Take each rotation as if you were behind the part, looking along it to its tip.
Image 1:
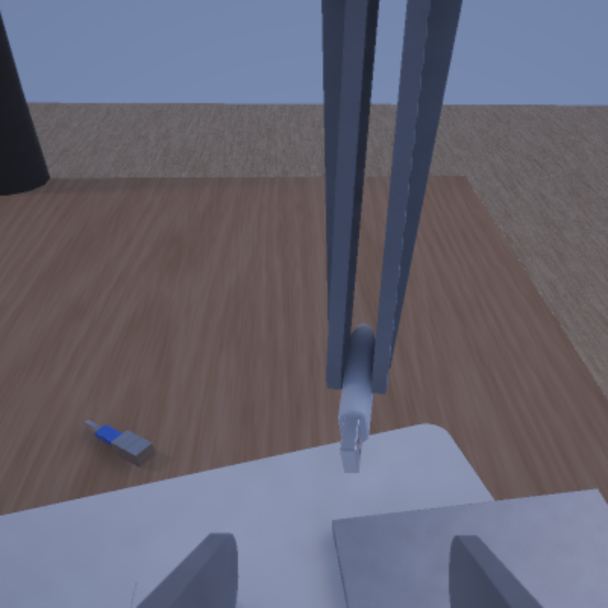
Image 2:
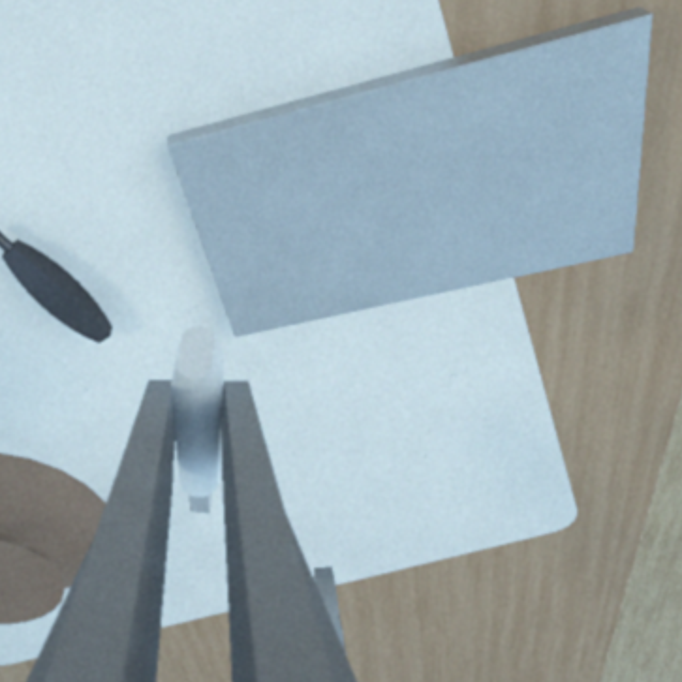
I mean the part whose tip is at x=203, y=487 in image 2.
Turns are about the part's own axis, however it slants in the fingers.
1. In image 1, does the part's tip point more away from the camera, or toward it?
toward
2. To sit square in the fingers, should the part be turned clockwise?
no
